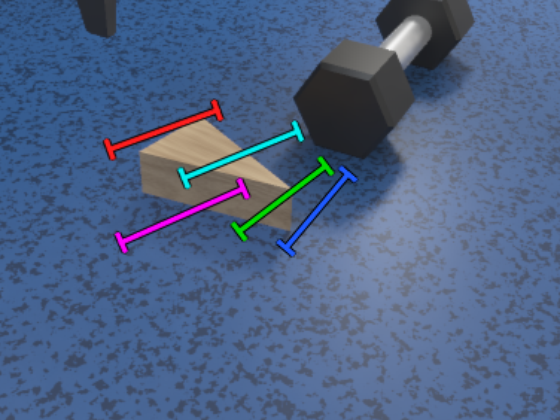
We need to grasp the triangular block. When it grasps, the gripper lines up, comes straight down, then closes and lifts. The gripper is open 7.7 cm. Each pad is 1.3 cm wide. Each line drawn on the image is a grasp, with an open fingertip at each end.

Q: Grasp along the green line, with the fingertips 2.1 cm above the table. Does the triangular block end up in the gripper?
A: Yes
